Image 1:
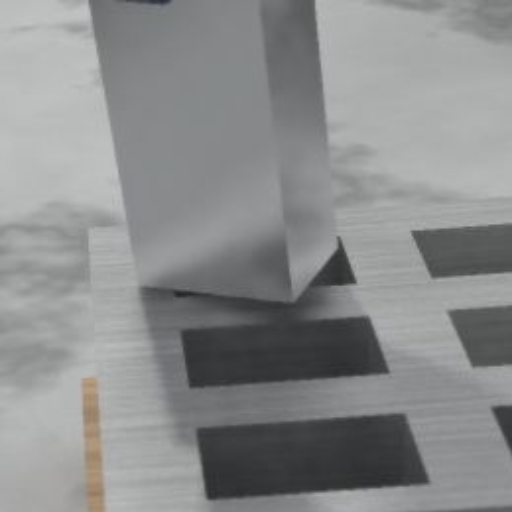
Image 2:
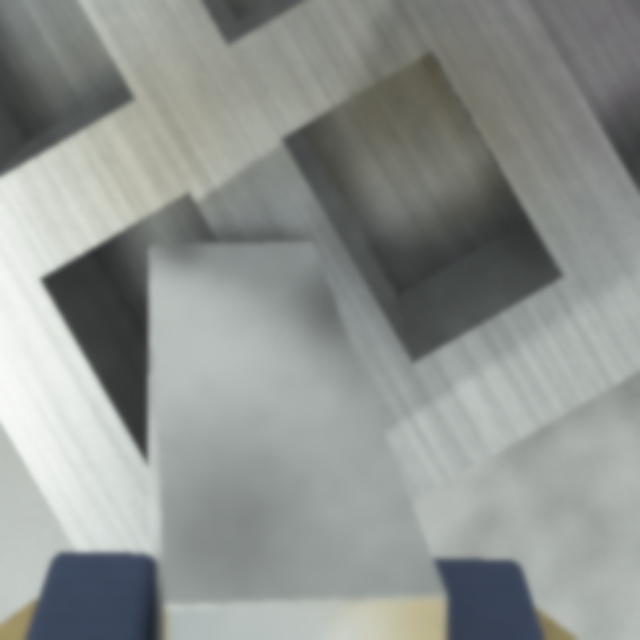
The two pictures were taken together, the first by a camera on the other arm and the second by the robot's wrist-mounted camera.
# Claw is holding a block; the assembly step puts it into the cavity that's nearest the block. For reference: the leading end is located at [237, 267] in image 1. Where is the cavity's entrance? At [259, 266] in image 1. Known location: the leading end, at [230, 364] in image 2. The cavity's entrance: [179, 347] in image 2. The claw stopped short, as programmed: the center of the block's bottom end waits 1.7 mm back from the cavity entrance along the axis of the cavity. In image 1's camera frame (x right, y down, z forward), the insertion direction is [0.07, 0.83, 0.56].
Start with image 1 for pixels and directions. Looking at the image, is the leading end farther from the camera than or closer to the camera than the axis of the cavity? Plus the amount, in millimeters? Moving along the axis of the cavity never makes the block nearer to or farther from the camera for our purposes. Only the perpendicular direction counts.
closer, 4.3 mm
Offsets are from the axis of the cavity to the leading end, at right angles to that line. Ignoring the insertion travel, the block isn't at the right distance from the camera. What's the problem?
It's too close to the camera.
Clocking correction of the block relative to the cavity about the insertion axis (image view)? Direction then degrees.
CCW 30.9 deg
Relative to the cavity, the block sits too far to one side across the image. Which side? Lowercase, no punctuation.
left
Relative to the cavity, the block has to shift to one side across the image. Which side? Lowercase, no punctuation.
right
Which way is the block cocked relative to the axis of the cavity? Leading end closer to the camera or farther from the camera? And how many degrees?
farther, 4.2 degrees
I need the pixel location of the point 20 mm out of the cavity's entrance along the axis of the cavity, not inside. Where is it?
[257, 135]
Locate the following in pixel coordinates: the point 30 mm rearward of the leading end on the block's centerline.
[211, 71]
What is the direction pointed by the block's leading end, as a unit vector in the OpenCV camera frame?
[0.17, 0.78, 0.61]
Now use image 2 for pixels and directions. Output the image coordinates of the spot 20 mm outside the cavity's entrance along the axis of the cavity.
[161, 423]
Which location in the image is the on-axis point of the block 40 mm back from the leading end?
[266, 582]
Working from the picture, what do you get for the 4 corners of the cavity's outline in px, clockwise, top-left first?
[38, 278], [189, 191], [320, 416], [169, 503]
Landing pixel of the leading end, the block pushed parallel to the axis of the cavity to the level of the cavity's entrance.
[230, 358]
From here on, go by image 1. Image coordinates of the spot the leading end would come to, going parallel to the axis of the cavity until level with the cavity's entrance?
[238, 278]
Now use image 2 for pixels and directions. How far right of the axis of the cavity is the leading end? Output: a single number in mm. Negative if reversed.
5.3
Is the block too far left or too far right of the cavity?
right
